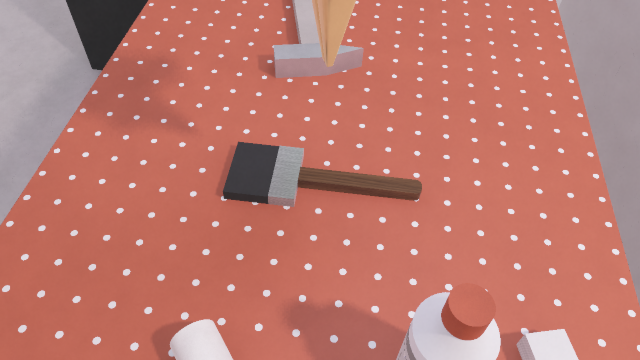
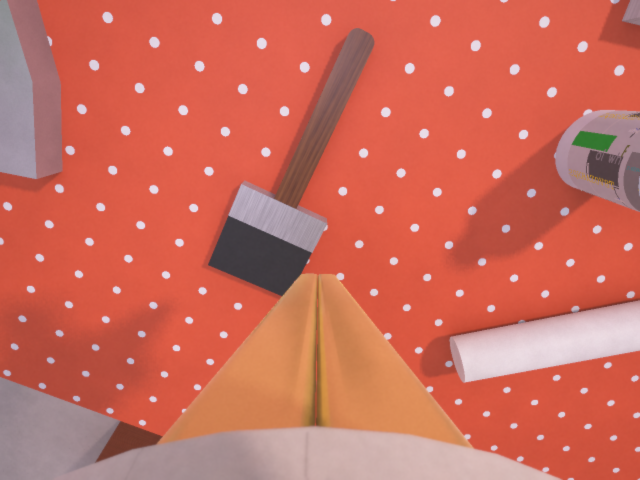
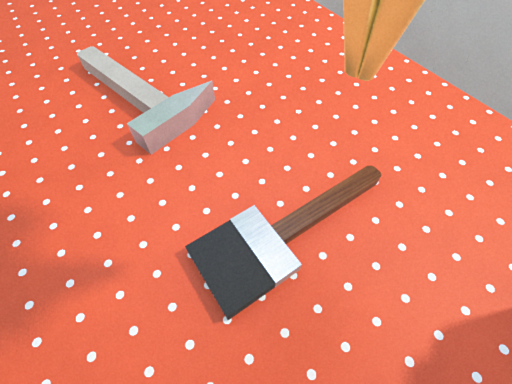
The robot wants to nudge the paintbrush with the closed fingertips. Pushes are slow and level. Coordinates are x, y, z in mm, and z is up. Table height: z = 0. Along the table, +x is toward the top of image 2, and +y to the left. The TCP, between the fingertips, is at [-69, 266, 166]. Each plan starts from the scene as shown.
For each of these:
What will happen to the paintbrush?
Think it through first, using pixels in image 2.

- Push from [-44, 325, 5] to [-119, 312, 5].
Center of mass: [285, 203]
Path: [236, 146] to [260, 245]
Looking along the push, its line passes 26 mm right of the center of mass.
Pushing on the right turns it counterclockwise.
Answer: It slides, and turns counterclockwise by about 25° (seen from above).

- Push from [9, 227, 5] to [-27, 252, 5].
Center of mass: [285, 203]
Path: [377, 67] to [339, 122]
The line of the push goes through the center of mass.
That leaves almost no lever to turn it.
Answer: It slides along with almost no turn.

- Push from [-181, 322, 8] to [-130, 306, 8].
Center of mass: [285, 203]
Path: [251, 316] to [268, 259]
The line of the push goes through the center of mass.
That leaves almost no lever to turn it.
Answer: It slides along with almost no turn.
